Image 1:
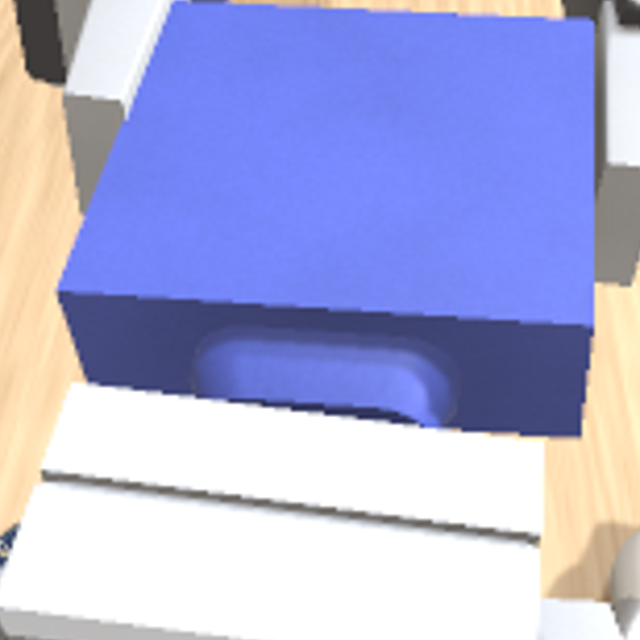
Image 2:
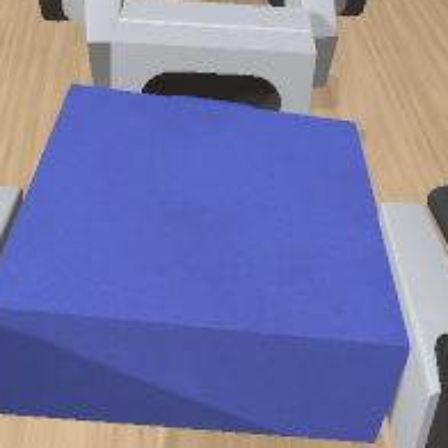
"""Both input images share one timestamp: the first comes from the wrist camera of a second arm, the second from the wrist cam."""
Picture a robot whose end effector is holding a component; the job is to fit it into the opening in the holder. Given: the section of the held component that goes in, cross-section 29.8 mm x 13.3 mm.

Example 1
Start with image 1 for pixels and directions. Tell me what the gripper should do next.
Twist the component 6° anticlockwise, as seen from its back end. Then push it straight in.
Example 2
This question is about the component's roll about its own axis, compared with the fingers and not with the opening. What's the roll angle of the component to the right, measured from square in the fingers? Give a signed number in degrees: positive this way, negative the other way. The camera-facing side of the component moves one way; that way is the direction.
-6
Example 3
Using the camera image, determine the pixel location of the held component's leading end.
[315, 432]
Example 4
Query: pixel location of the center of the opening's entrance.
[305, 491]
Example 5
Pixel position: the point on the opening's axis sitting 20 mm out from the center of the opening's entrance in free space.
[333, 337]
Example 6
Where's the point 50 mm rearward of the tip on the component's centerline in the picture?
[373, 120]
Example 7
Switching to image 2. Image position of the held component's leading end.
[210, 120]
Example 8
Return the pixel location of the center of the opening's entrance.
[211, 102]
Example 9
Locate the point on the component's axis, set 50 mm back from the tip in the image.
[197, 314]
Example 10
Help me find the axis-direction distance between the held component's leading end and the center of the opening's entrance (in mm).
7.1 mm
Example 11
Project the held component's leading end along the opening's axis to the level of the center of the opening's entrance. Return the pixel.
[211, 101]
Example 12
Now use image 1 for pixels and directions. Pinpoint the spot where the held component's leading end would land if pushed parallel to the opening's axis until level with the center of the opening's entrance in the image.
[304, 491]
